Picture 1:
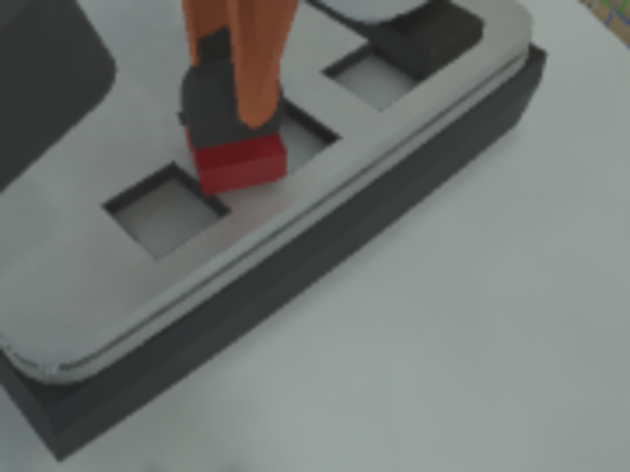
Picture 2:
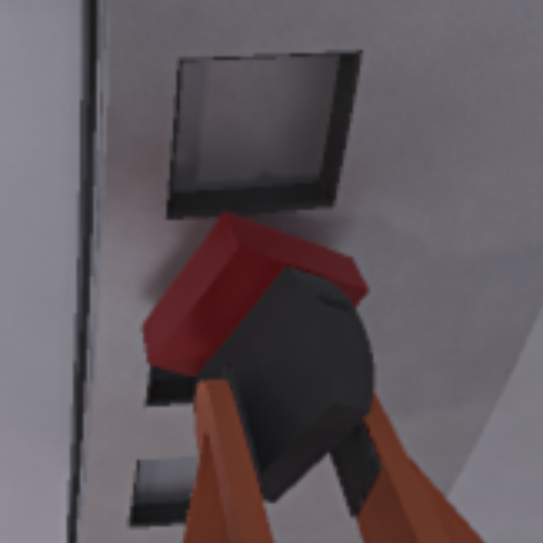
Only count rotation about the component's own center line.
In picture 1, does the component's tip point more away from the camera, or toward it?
away
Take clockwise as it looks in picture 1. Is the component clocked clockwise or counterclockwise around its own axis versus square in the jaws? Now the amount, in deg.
clockwise, 26 degrees
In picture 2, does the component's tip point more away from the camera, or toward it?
away
